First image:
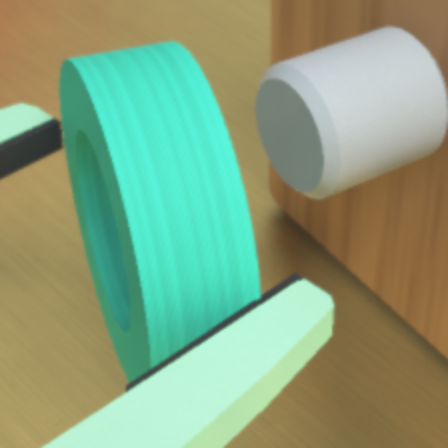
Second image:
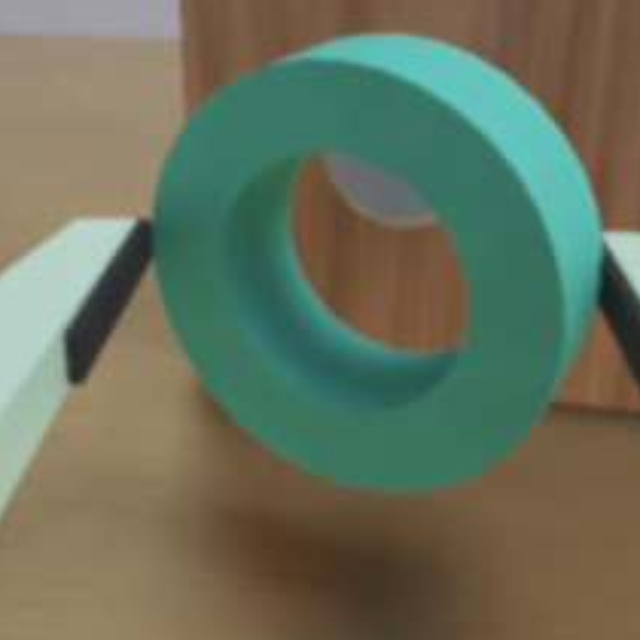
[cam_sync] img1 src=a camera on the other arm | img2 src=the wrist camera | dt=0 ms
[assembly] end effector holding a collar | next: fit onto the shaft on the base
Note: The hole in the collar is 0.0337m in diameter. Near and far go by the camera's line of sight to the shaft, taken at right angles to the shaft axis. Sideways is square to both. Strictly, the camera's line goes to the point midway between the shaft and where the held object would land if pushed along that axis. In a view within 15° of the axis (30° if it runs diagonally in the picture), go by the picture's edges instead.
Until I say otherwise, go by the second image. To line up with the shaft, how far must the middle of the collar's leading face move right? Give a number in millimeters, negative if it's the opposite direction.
-5.4
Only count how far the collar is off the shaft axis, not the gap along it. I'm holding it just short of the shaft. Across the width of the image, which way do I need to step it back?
To the left.
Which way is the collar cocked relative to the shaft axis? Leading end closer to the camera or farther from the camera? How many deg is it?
closer, 6.4°
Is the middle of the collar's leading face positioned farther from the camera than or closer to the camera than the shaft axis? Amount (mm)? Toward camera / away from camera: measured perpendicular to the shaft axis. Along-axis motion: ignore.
farther, 3.8 mm
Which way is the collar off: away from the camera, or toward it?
away
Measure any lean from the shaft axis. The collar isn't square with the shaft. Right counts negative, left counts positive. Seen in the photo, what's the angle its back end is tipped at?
12.4°
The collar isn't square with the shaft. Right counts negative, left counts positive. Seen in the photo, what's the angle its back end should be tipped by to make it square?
-12.4°
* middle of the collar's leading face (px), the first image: (204, 209)
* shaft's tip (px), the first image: (288, 135)
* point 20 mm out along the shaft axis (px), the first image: (188, 173)
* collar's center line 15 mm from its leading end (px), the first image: (116, 228)
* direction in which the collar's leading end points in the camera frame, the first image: [0.93, -0.22, 0.31]
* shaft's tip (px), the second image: (398, 156)
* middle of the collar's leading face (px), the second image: (396, 238)
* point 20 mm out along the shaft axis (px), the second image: (372, 199)
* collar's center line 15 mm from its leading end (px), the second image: (346, 279)
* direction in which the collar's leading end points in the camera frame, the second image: [0.46, -0.29, 0.84]
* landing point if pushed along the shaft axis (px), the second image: (418, 194)
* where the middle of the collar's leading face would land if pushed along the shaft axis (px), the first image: (298, 172)
